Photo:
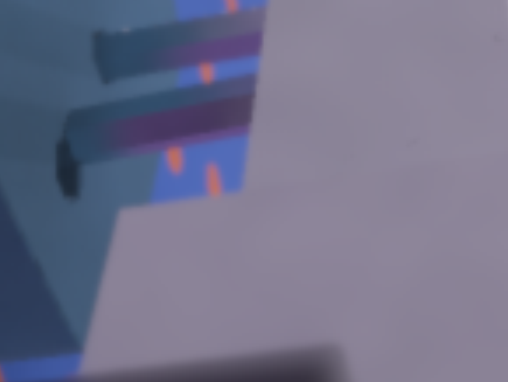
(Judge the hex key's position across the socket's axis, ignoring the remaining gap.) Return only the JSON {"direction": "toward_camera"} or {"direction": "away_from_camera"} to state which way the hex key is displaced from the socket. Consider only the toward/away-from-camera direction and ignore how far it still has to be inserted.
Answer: {"direction": "away_from_camera"}

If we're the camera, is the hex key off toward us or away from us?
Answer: away from us

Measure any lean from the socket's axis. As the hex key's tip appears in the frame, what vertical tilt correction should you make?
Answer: Tip tilted up

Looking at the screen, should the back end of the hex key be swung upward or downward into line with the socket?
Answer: downward

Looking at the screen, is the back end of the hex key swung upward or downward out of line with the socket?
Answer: upward

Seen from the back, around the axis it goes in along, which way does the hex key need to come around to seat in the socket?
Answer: Counterclockwise

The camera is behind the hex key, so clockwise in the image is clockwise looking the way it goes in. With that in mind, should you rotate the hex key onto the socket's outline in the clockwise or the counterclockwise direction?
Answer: Rotate it in the counterclockwise direction.

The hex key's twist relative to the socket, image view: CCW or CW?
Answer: CW

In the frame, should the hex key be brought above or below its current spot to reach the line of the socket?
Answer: Below

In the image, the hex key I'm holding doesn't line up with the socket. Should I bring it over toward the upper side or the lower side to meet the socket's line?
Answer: lower

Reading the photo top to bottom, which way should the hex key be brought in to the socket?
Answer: Toward the bottom
